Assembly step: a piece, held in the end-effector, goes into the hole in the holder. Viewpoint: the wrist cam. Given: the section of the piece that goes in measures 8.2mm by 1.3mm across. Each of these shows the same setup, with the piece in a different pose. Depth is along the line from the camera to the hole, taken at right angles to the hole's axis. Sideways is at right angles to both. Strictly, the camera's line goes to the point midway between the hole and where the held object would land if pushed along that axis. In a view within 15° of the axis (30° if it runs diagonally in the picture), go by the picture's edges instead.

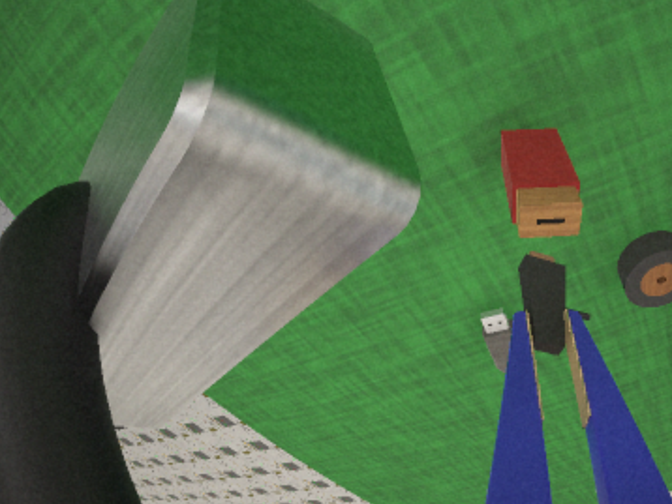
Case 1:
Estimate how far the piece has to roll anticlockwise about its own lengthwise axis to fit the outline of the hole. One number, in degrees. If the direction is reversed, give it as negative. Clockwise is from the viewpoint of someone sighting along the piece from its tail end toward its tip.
+20
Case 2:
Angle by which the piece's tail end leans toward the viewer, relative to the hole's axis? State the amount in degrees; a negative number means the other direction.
0
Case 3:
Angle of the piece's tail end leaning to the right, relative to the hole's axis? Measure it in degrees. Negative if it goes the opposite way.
-6
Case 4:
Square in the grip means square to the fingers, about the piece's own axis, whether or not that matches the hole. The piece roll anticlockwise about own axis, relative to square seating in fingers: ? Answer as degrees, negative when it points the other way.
-16
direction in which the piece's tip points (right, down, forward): [0.10, -0.65, 0.76]

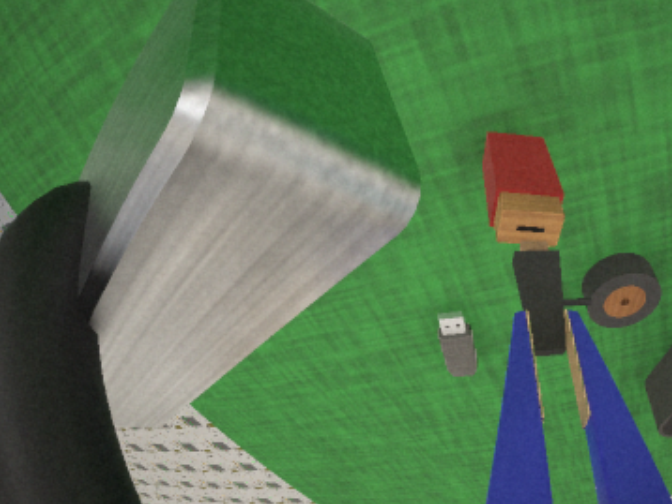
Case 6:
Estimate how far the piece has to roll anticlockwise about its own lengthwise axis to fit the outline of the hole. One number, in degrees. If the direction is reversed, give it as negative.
-5
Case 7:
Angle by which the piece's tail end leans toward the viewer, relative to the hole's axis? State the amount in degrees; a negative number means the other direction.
-15
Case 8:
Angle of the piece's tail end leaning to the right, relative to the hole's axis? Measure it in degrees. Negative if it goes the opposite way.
-3
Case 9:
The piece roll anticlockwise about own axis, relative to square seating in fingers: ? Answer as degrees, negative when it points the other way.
0
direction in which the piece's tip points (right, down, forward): [-0.03, -0.81, 0.59]

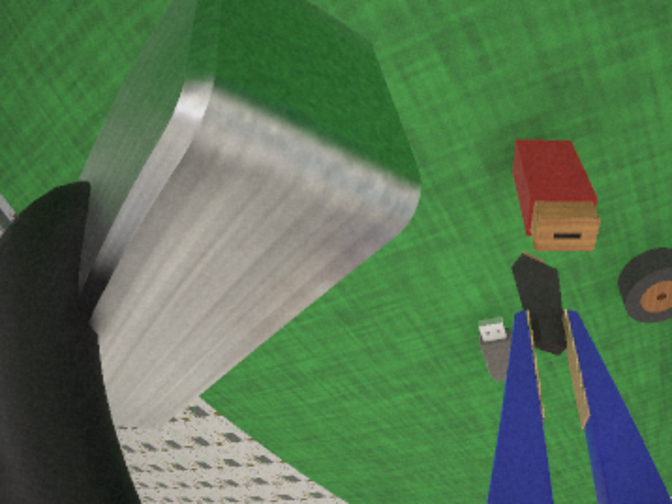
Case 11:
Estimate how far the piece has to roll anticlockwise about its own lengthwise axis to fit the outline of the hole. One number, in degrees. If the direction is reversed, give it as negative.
+29
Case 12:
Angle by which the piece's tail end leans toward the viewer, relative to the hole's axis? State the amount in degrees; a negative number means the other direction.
0
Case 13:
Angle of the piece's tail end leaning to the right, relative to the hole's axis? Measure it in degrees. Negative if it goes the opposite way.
0
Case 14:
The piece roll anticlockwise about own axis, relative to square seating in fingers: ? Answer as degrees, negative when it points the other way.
-29
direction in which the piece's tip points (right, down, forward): [0.00, -0.62, 0.78]

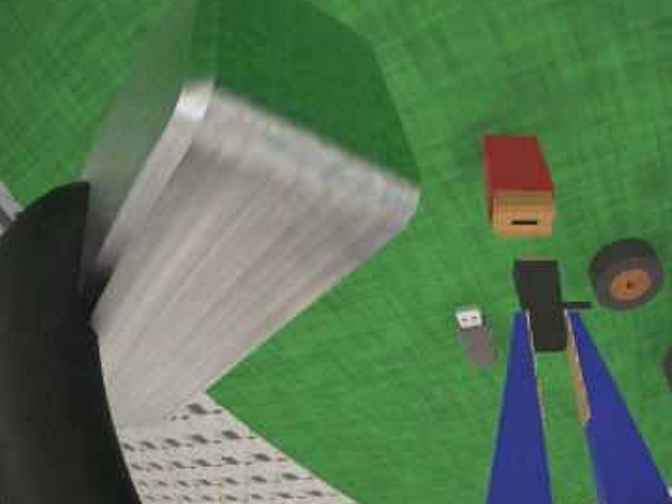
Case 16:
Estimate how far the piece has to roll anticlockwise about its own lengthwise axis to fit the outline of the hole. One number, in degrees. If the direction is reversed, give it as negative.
0
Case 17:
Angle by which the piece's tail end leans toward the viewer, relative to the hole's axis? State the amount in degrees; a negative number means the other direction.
0
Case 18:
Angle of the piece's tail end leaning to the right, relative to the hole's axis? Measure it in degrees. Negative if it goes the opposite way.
0
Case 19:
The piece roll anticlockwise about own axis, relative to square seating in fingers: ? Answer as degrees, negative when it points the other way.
0
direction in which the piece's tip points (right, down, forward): [0.00, -0.62, 0.78]

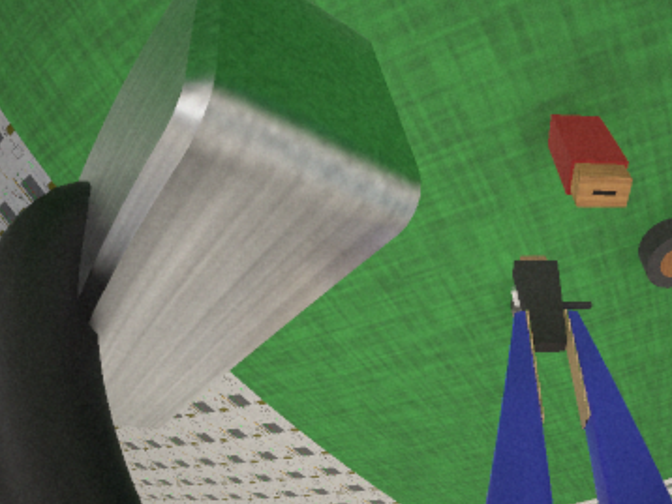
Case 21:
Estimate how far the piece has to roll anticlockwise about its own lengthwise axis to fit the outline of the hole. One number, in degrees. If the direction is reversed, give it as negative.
0
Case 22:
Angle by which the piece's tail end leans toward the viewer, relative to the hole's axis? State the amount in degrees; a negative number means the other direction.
0
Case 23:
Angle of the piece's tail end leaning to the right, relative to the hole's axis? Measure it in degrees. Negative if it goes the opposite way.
0
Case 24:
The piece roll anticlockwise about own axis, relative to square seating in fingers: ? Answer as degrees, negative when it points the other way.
0
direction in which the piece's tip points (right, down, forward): [0.00, -0.62, 0.78]
